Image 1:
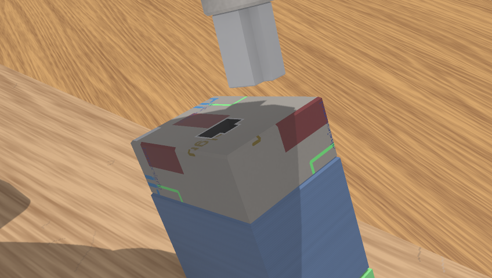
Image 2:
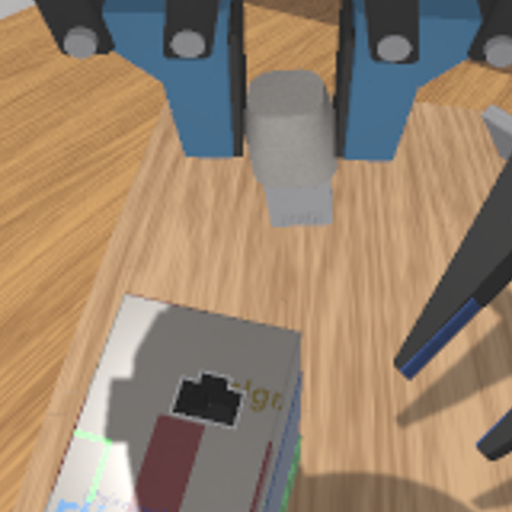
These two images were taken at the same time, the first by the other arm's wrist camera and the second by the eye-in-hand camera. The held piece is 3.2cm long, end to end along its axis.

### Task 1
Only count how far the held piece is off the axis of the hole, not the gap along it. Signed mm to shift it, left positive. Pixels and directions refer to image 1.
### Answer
12.6 mm
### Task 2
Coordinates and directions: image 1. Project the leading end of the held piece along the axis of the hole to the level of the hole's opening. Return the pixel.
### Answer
(281, 156)
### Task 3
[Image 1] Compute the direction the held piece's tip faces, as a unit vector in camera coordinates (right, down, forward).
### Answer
[0.22, 0.94, 0.27]
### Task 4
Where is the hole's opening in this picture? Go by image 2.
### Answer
(207, 402)
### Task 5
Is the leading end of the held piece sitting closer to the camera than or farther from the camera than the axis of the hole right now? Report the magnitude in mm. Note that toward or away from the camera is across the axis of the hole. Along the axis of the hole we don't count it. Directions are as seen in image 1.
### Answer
Closer, 34.1 mm
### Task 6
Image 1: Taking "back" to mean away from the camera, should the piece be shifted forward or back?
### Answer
back
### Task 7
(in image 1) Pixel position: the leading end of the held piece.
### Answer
(257, 79)
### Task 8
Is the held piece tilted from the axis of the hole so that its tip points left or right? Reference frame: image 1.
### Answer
Left
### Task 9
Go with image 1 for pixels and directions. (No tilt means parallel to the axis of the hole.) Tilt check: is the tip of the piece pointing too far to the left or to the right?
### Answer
left
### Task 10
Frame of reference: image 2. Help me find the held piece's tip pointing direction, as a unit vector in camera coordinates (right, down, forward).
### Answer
[0.09, 0.55, 0.83]
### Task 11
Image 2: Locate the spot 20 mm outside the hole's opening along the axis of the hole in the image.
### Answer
(198, 358)
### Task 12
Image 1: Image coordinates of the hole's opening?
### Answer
(219, 127)
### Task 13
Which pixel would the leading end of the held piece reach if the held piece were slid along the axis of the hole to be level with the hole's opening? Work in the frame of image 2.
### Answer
(300, 263)
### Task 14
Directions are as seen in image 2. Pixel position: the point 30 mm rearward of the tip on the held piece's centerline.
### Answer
(286, 102)
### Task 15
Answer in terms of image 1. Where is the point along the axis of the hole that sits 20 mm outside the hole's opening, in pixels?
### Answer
(196, 63)
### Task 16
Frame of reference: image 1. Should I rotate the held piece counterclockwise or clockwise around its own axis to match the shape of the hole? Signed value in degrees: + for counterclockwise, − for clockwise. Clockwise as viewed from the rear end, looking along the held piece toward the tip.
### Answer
-13
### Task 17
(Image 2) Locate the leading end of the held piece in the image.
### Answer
(302, 212)
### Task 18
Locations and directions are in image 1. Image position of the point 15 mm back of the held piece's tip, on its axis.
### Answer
(241, 7)
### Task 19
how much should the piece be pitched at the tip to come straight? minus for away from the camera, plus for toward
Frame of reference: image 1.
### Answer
-4°
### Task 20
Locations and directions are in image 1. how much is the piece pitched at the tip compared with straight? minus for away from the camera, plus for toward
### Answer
+4°
